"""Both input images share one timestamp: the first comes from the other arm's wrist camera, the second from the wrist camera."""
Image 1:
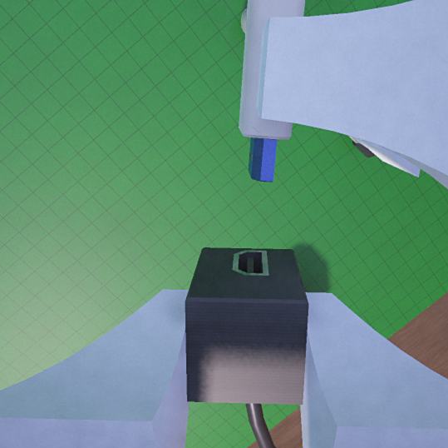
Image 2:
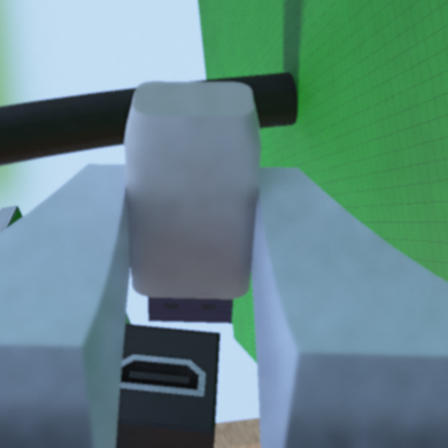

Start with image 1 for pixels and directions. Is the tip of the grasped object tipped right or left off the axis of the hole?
left
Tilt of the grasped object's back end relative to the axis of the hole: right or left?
right
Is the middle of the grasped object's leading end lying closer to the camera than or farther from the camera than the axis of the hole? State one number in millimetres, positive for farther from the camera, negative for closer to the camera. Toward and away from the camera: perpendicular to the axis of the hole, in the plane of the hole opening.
5.3
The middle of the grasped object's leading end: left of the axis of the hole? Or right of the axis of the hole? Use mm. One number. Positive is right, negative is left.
1.6
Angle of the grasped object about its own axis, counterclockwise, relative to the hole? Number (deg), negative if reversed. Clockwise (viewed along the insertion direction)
4
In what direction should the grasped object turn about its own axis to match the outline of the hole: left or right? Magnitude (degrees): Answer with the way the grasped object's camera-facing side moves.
left, 4°
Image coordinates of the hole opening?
[250, 262]
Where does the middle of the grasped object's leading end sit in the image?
[259, 175]
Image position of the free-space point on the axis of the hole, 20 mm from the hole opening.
[252, 171]
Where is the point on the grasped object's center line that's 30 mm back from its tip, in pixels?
[272, 28]
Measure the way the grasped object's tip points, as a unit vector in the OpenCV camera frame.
[-0.07, 0.95, 0.31]
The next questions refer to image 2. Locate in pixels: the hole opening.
[159, 374]
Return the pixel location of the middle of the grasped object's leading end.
[190, 312]
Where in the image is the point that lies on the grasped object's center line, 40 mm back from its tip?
[193, 118]
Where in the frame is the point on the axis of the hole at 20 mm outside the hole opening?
[160, 295]
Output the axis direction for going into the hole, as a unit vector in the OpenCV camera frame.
[-0.02, 0.87, 0.49]
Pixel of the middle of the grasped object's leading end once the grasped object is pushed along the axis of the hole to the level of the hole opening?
[186, 384]
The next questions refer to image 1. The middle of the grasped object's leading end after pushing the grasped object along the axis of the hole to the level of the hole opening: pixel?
[257, 254]
